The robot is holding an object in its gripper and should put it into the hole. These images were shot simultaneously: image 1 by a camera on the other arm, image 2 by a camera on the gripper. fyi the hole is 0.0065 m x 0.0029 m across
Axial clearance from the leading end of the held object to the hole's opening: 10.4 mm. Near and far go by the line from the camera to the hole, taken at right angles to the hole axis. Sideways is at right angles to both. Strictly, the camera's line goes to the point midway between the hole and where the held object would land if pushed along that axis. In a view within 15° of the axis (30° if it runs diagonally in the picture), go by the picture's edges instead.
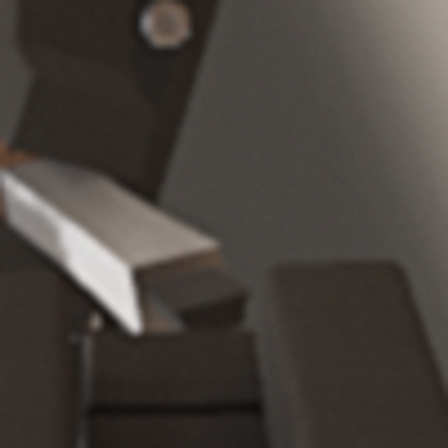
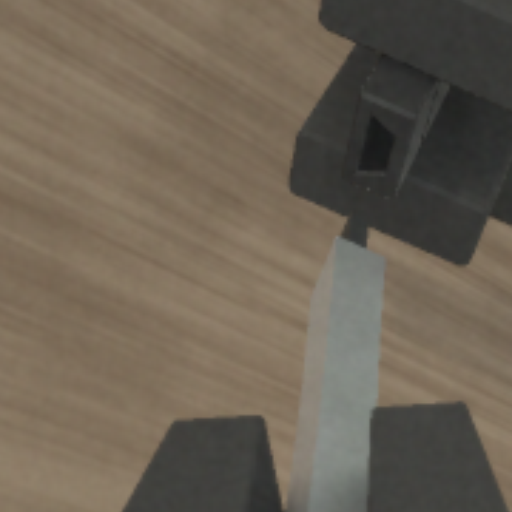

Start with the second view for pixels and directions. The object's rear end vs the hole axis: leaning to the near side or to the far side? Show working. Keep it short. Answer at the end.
Tip at [350, 238]
30 mm back along its center line: [336, 407]
If it were straight, that would be at [239, 452]
The difference has a component of 69.7 px to the near side
At about 7.61 px/mm, that's 69.7 / 7.61 = 9.2 mm
Its rear end leans asin(9.2 / 30) = 18° that way, so its tip points to the far side
Answer: near side
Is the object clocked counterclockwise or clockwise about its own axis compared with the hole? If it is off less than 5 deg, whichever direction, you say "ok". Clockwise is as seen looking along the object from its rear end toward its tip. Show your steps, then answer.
Across its tip, its midline runs from [340, 234] to [360, 243]
Matched to the hole, that would run from [340, 235] to [361, 241]
So it's rolled about 8° clockwise
Answer: clockwise
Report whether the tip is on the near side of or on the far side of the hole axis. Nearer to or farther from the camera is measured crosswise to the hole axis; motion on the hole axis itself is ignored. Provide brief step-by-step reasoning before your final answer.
The second view: tip at [350, 238], hole at [376, 150]
The first view: tip at [215, 316], hole at [172, 374]
Let g be the gap along the axis, d the offset away from the second view's camera, and s the offset to the right in the second view
s ≈ 1.9 mm
In the second view it looks 8.1 mm out along the axis: 0.59 g + 0.81 d - 0.01 s = 8.1
In the first view it looks 2.9 mm across the axis (right is positive): 0.98 d + 0.19 s = 2.9
Solving: g = 10.2 mm, d = 2.6 mm
Answer: far side
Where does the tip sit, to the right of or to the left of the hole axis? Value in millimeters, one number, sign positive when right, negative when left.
1.9
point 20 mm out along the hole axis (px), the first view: [169, 237]
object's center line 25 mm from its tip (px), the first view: [119, 246]
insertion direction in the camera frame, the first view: [-0.01, 0.32, -0.95]
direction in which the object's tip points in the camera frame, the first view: [0.26, 0.09, -0.96]
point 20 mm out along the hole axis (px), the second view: [311, 271]
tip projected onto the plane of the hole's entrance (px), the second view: [381, 179]
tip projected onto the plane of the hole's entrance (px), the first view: [220, 392]
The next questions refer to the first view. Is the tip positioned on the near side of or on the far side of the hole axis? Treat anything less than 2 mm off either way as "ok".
ok
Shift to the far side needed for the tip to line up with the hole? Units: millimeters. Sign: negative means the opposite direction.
-1.4
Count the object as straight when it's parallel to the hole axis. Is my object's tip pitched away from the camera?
No.
